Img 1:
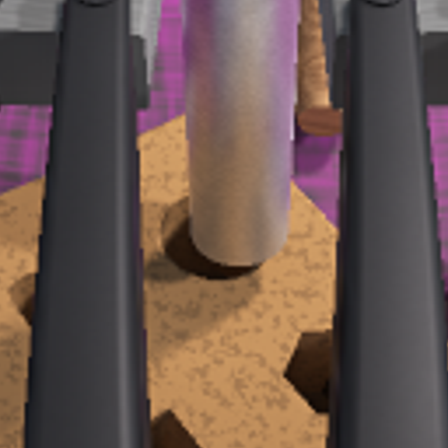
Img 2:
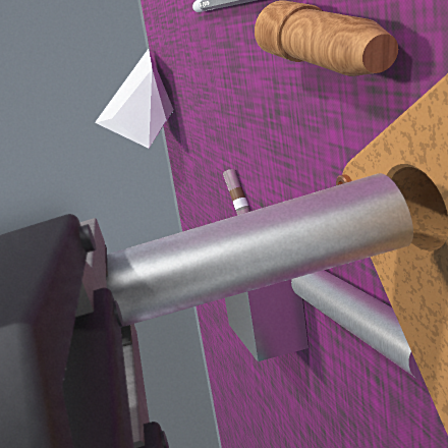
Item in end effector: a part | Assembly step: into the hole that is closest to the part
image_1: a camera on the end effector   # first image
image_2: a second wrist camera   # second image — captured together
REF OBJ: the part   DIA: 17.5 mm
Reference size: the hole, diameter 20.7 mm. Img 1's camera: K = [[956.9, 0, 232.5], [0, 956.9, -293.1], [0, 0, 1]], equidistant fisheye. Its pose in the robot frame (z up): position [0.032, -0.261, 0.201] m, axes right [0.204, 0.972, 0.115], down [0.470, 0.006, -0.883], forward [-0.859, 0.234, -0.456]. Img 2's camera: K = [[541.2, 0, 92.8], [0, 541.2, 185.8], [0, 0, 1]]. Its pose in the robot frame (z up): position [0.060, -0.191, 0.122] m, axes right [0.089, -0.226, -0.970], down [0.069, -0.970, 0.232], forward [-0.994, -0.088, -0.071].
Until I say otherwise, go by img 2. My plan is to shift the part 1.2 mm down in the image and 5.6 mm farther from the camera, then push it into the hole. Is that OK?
No. Swing the part's back end 2 degrees up in the image and 11 degrees closer to the camera, pivoting on its tip. Then make that move, and push it straight in.
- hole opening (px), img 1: [214, 231]
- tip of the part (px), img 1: [239, 229]
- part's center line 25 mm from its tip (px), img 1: [239, 134]
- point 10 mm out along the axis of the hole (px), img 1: [220, 204]
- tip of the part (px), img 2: [391, 209]
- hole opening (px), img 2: [413, 209]
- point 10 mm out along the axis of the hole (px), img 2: [374, 219]
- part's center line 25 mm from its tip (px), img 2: [283, 241]
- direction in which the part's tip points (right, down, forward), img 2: [0.95, -0.30, -0.11]
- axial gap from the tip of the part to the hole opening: 8.5 mm
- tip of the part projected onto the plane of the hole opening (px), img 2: [425, 201]
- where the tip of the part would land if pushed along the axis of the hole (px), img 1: [234, 252]

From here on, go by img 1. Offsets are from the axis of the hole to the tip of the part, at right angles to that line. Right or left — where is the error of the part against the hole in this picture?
Right

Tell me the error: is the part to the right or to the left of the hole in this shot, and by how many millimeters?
To the right, 4.3 millimeters

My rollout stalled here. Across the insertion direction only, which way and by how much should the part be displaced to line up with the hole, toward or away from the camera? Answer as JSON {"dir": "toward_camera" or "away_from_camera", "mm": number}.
{"dir": "away_from_camera", "mm": 3.7}
